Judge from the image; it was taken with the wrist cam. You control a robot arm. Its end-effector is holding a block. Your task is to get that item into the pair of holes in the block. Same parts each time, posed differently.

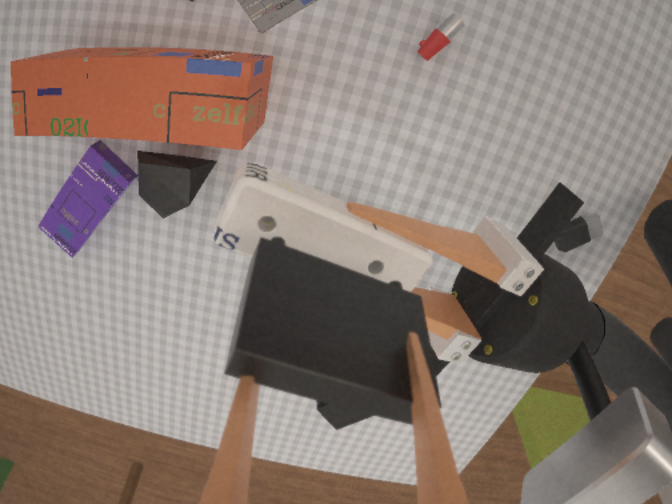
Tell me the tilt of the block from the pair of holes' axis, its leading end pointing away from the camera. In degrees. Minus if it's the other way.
-2
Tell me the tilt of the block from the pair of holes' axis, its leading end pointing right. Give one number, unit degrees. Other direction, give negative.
+8
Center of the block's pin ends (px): (338, 264)

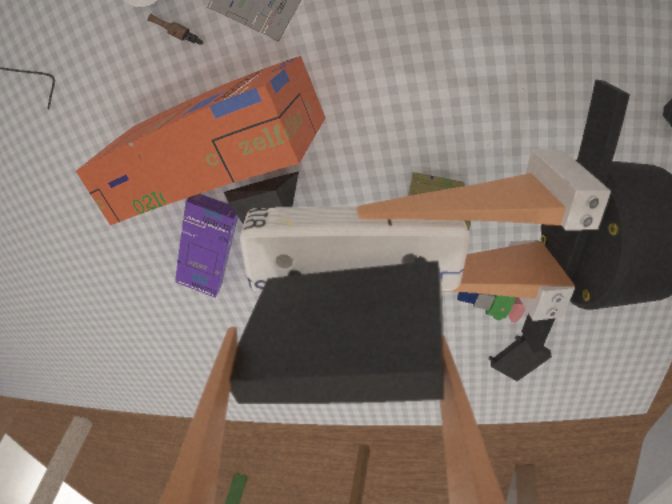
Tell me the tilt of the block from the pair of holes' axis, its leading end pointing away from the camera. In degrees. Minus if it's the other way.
+3
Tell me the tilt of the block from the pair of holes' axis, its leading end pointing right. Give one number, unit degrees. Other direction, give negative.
+9
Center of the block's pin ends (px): (355, 268)

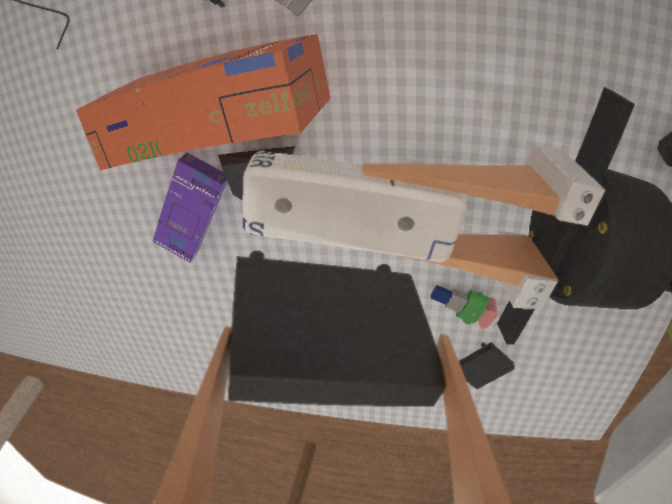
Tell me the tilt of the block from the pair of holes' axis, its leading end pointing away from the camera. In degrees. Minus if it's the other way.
-1
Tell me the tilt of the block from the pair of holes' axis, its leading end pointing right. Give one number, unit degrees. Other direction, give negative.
-9
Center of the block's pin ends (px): (321, 262)

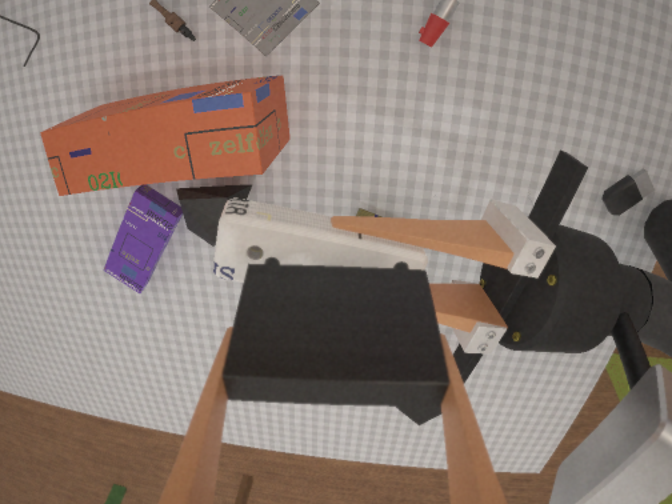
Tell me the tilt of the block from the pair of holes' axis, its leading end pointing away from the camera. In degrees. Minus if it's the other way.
-4
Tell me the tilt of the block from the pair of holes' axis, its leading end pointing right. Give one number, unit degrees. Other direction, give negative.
+3
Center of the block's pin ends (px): (336, 264)

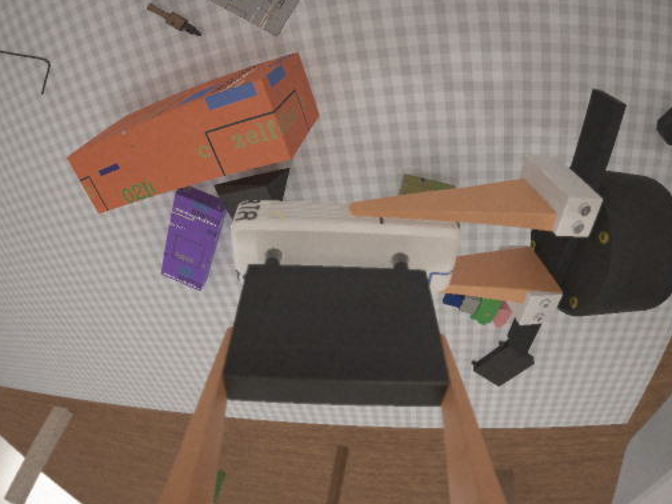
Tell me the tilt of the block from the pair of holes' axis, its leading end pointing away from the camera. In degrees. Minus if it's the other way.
0
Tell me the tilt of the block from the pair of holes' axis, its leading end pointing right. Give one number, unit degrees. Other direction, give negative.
0
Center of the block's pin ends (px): (336, 264)

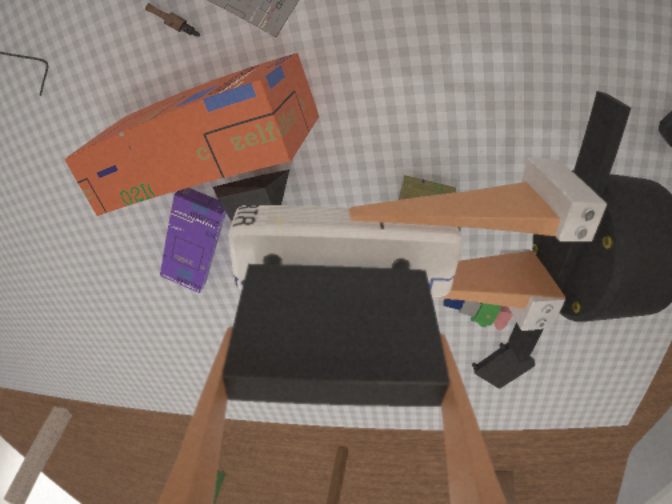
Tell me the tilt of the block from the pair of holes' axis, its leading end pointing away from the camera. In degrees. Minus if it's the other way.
0
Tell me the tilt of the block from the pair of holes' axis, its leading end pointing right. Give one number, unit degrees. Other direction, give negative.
0
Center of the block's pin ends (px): (336, 264)
